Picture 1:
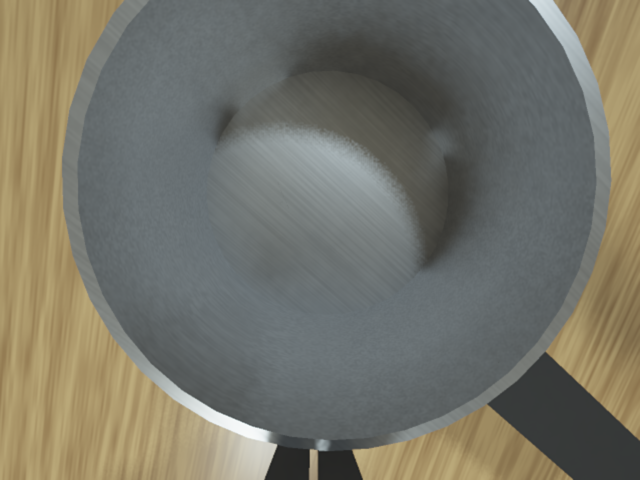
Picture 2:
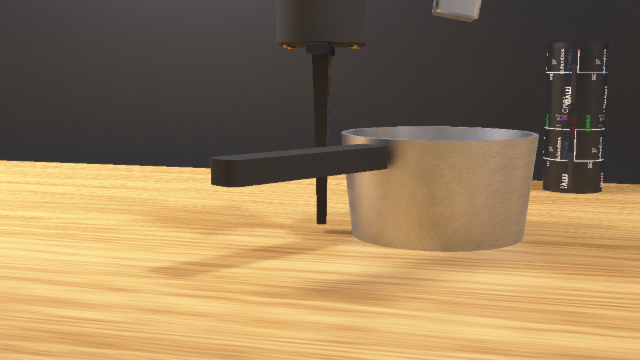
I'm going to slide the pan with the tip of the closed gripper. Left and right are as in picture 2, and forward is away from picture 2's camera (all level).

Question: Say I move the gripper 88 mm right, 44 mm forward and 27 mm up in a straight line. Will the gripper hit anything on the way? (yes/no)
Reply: yes
